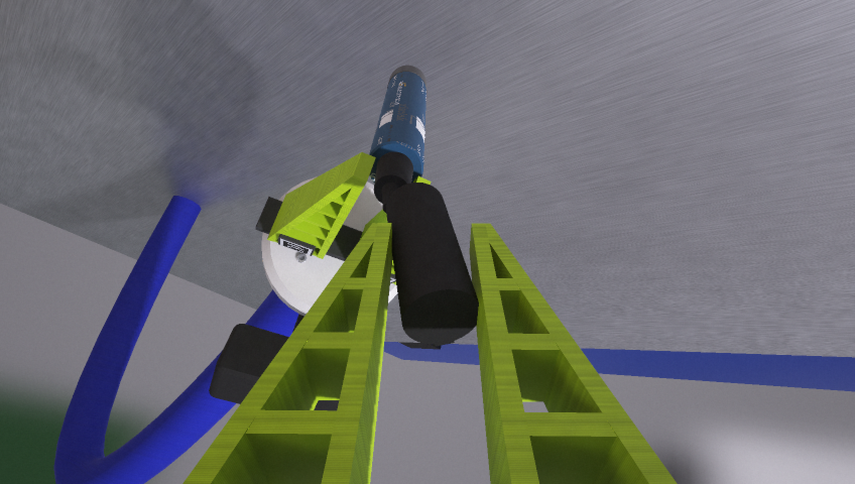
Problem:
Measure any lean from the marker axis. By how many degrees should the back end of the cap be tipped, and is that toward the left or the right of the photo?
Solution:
10°, toward the left.
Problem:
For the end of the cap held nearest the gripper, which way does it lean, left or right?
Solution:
right
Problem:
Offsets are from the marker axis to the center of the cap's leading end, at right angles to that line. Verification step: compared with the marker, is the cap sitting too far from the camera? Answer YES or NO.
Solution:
NO
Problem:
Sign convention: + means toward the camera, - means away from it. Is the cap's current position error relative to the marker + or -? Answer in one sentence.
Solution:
The error is +.
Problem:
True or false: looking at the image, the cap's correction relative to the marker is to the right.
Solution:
False
